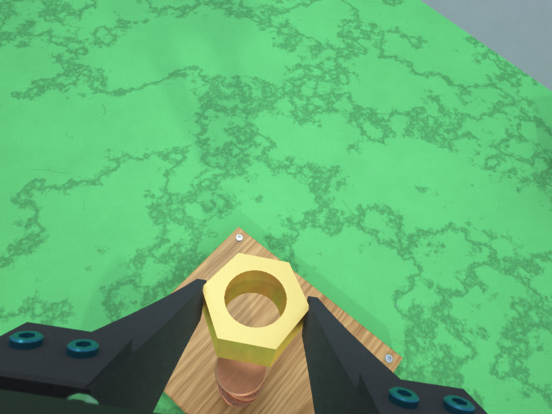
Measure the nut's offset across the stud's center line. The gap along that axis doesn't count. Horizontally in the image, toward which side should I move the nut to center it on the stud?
The left.
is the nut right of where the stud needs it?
yes
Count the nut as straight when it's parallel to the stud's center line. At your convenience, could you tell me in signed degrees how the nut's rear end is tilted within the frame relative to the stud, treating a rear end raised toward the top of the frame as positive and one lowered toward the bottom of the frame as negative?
+9.0°
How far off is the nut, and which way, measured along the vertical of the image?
15 mm toward the top
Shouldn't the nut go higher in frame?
No
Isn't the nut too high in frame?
Yes
